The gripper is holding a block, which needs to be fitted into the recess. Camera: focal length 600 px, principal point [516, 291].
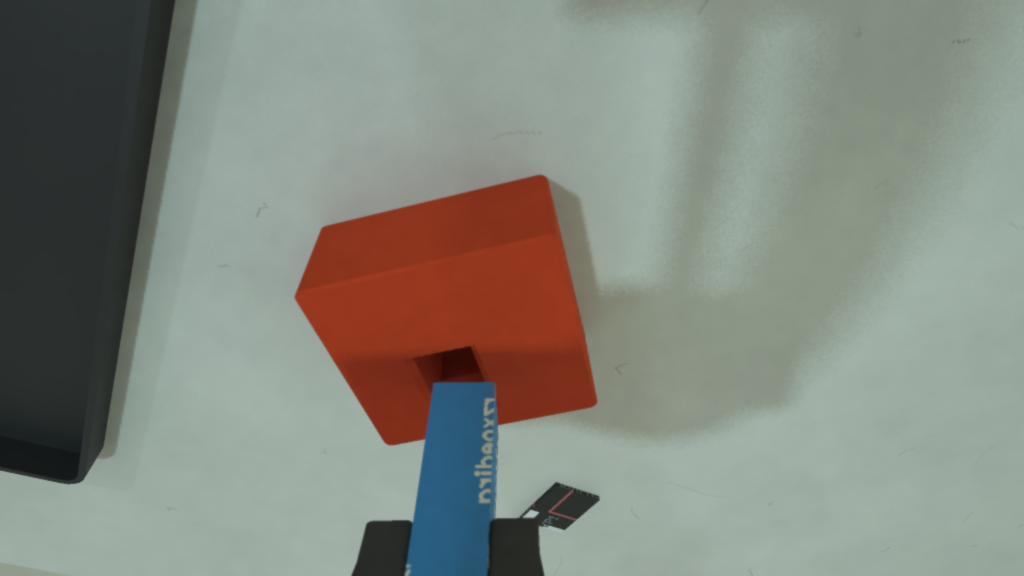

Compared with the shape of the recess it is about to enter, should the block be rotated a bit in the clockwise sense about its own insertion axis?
No

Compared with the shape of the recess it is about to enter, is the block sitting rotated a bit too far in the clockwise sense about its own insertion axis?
Yes

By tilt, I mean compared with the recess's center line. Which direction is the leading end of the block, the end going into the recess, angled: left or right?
right

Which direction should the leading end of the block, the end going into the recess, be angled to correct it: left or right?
left

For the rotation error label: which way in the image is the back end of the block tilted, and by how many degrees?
Left, 3°

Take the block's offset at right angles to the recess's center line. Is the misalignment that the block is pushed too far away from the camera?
No

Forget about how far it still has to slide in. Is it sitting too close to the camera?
Yes

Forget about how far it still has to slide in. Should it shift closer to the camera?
No

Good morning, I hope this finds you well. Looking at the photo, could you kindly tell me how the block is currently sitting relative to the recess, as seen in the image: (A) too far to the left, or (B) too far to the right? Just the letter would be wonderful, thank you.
B

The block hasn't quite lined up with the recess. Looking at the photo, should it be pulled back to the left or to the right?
It should be pulled back to the left.
